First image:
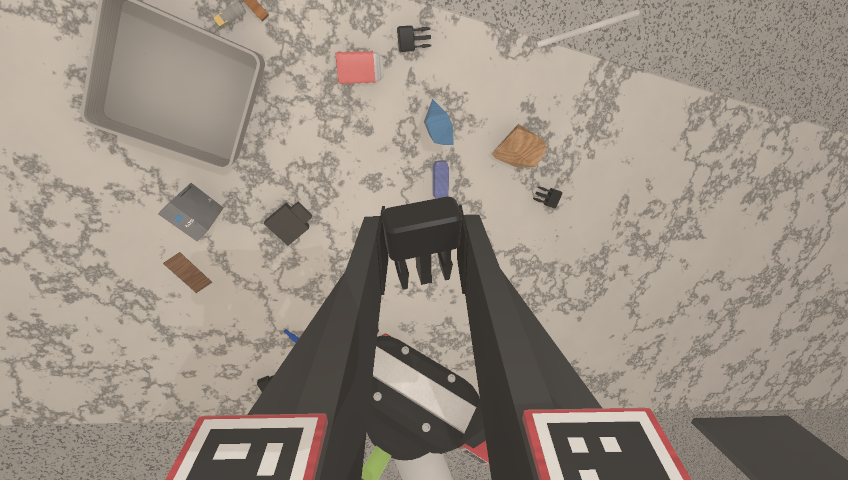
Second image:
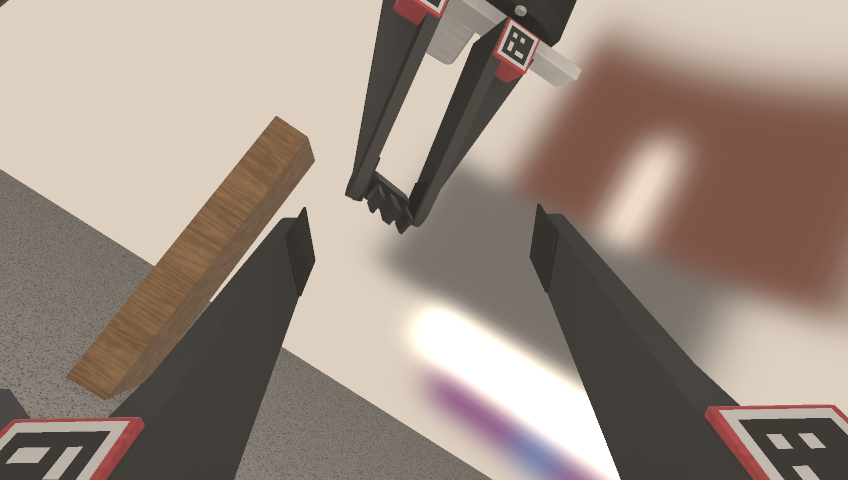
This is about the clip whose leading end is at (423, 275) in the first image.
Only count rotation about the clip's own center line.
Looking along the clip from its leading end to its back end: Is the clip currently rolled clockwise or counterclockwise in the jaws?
clockwise
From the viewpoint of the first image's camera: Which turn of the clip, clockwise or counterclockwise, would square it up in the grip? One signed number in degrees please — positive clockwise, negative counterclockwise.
+13.1
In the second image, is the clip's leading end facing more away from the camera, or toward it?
toward
